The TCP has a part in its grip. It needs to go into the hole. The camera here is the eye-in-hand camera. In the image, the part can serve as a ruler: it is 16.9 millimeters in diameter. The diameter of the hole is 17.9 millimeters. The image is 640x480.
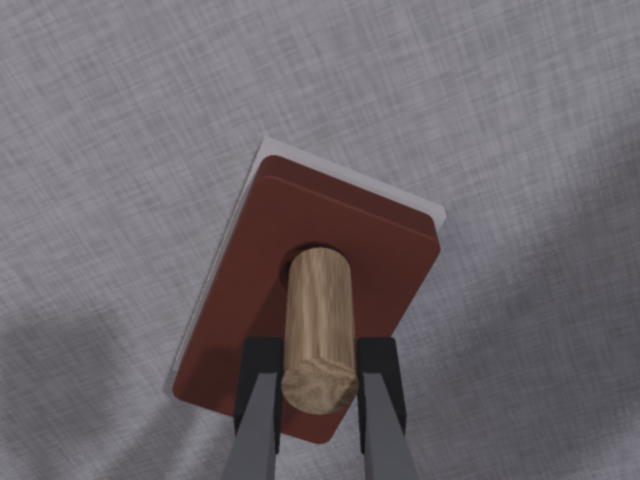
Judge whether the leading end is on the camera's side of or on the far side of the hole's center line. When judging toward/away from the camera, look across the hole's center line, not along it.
Camera's side

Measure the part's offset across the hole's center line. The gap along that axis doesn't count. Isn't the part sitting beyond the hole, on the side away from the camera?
No

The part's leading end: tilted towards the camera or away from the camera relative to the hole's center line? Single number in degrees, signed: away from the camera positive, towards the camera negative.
-1

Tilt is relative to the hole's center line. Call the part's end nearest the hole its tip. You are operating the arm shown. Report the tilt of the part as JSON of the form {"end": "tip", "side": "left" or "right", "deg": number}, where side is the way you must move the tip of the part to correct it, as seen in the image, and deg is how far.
{"end": "tip", "side": "right", "deg": 2}

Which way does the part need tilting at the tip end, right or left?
Right

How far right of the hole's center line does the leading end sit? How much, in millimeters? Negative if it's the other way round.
1.4

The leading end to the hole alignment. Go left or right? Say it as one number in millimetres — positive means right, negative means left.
-1.4

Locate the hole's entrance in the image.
(315, 273)

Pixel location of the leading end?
(320, 273)

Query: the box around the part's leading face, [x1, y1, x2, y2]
[289, 247, 350, 298]

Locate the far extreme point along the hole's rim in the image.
(313, 299)

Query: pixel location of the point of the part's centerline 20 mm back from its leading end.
(320, 317)

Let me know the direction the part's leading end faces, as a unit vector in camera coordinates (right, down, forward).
[0.00, -0.51, 0.86]

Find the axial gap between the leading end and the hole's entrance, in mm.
7.0

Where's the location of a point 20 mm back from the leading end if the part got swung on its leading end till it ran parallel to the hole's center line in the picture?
(317, 316)

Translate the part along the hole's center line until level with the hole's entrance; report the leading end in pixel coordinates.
(320, 260)
